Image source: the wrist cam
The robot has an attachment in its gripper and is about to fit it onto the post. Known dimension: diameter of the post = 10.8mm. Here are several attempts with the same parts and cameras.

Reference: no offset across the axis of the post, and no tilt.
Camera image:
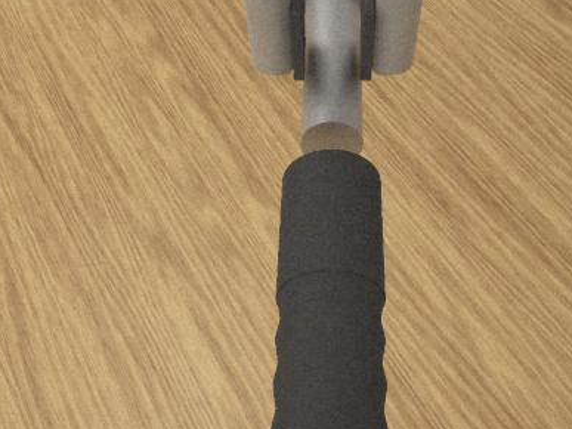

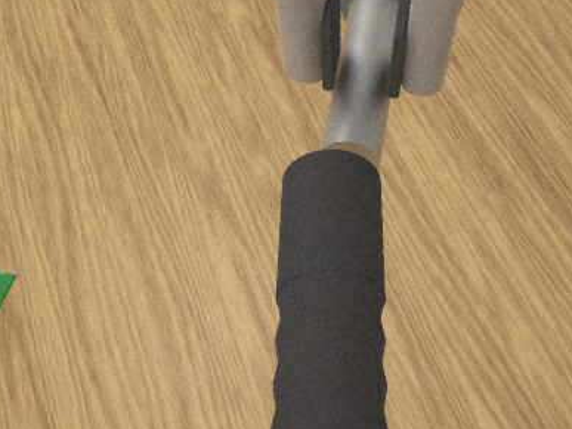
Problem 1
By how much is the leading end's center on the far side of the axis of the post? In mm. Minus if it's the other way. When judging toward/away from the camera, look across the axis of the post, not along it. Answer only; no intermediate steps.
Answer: -3.4
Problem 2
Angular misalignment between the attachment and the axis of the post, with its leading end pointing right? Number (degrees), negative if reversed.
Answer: -8
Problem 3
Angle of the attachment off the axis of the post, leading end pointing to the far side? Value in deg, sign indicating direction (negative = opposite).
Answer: 6
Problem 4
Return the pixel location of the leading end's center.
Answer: (331, 182)

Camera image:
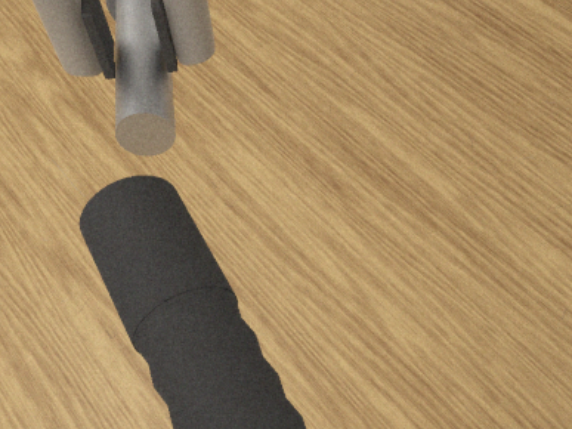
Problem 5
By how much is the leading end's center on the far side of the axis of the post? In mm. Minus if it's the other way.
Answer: -5.6
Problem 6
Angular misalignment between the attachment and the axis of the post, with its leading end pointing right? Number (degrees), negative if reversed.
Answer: -20
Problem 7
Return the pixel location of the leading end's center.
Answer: (130, 212)

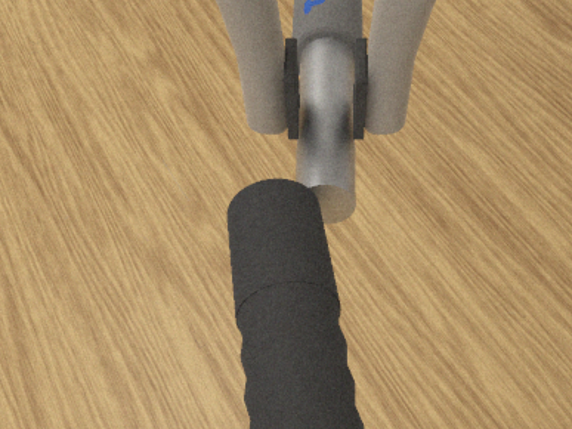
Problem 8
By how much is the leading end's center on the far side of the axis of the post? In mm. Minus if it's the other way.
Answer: 0.7
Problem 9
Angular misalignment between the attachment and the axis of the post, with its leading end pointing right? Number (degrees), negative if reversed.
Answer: -9
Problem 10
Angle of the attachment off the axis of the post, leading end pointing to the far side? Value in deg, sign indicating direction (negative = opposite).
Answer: 8
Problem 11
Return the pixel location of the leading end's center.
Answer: (273, 213)

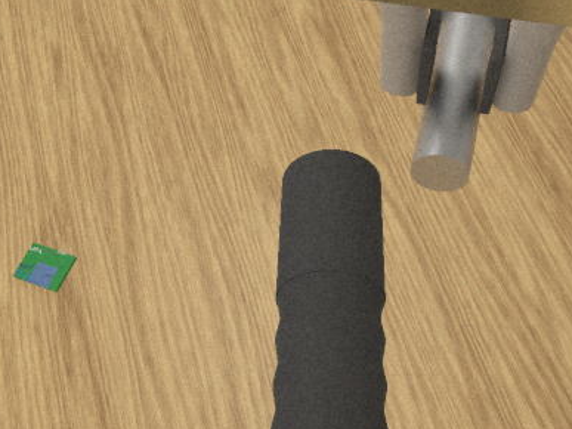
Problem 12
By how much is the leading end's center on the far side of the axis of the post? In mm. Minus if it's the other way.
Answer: -8.7
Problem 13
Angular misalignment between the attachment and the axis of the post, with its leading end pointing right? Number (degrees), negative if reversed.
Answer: -12
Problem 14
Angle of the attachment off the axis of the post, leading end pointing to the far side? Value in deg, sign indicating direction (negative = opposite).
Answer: 7
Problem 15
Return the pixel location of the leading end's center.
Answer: (331, 182)

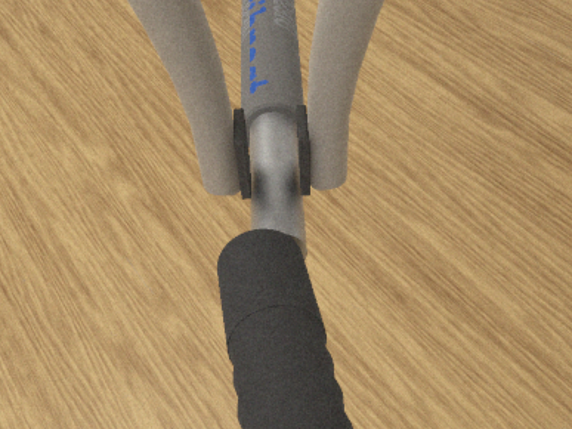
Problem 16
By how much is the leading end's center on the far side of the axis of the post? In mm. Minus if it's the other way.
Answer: -0.1
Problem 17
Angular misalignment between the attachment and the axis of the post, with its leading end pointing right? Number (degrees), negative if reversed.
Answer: -7
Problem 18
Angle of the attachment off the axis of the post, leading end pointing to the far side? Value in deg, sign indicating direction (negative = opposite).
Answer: 12
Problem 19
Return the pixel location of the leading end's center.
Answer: (260, 265)

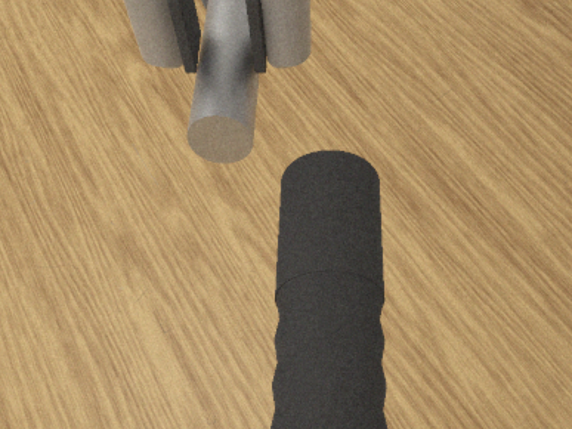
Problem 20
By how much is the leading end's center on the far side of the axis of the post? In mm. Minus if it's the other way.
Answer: 3.3
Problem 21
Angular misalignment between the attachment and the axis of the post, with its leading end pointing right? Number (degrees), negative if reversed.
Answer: 0
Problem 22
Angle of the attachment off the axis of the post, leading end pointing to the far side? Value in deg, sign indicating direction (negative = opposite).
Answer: 0
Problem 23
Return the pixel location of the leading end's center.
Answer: (330, 183)

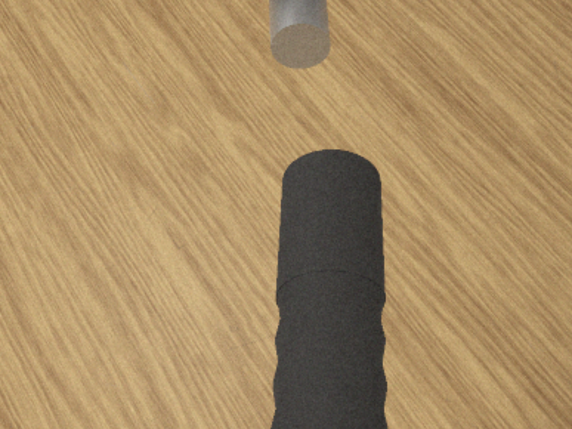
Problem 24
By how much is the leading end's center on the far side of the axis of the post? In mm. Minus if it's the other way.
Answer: 1.8
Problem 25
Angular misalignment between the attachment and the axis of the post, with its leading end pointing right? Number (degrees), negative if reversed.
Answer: 4
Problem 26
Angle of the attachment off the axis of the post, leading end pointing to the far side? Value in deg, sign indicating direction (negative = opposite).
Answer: 7
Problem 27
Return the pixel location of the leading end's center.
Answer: (331, 182)
